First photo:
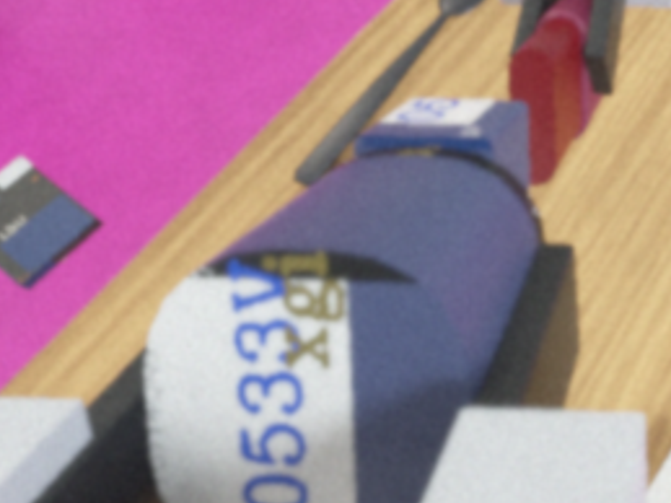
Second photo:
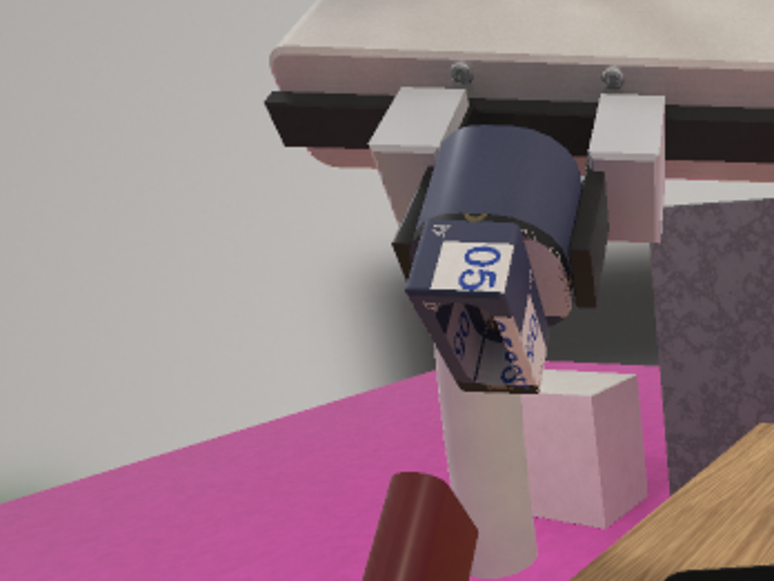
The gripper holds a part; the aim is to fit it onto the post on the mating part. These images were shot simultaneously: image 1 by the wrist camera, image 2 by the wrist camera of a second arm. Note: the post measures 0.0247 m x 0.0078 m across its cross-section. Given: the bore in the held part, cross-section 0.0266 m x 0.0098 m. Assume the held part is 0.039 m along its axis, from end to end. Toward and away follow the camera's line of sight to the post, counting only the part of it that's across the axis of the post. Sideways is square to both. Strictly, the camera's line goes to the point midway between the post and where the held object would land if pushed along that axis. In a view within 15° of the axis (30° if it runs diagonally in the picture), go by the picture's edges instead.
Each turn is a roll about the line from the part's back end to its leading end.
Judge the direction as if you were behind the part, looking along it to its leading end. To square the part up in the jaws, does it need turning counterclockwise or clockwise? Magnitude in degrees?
0°
